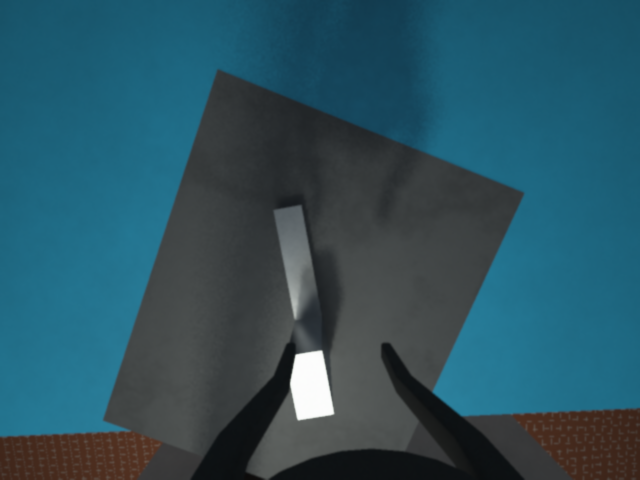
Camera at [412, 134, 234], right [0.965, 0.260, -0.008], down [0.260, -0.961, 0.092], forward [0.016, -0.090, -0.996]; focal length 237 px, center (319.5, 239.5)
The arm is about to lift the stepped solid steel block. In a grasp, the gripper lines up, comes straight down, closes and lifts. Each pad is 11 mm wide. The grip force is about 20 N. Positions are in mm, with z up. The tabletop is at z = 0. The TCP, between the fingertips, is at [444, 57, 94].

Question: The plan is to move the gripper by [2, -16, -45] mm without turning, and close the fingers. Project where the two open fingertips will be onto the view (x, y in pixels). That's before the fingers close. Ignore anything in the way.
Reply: [299, 338] and [364, 338]

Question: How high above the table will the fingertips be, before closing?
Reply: 49 mm

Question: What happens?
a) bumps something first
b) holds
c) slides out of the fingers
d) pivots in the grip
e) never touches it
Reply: a

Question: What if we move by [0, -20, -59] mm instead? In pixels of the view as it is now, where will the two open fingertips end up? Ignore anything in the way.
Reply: [297, 335] and [357, 335]

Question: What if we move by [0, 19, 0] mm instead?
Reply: [303, 322] and [389, 322]

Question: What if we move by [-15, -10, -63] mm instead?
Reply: [284, 317] and [344, 317]

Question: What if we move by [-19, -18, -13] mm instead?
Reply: [264, 356] and [341, 356]

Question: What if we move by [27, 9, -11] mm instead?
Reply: [340, 339] and [420, 339]

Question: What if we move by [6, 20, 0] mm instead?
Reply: [312, 323] and [399, 323]

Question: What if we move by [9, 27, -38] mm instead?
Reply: [321, 294] and [390, 294]
